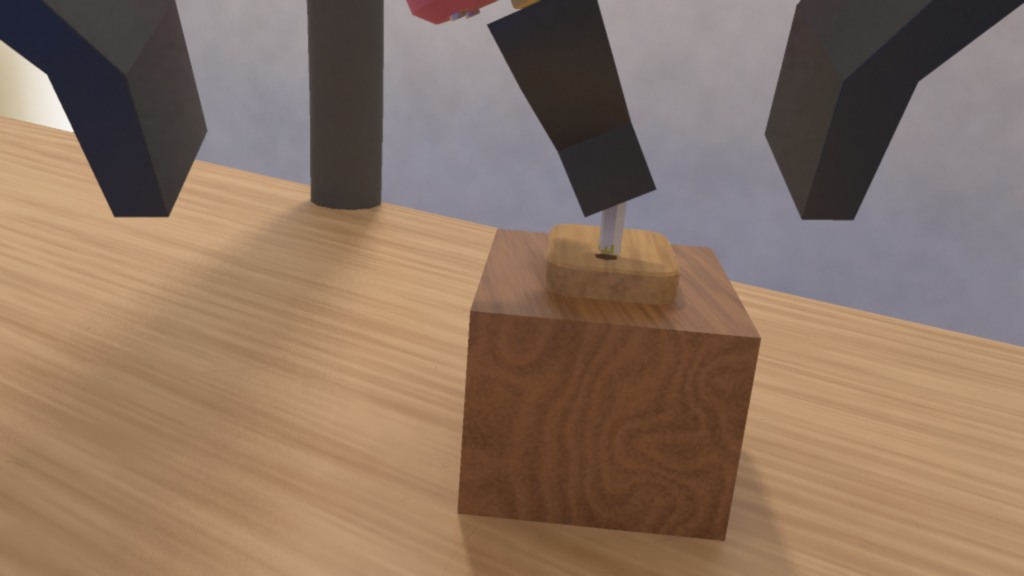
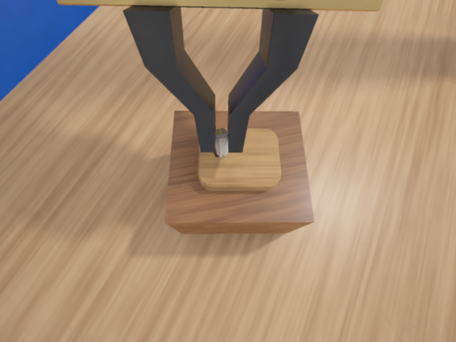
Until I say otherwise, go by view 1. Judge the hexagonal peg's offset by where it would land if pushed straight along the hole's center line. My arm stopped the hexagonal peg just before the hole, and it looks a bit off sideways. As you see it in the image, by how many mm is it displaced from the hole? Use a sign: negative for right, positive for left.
-1 mm
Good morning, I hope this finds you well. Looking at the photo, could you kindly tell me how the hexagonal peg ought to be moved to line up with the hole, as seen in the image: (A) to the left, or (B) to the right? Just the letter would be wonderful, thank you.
A
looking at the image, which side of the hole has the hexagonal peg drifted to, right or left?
right
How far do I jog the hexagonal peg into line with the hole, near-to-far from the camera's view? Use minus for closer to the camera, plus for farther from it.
-2 mm
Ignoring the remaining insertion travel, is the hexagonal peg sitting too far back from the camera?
Yes.
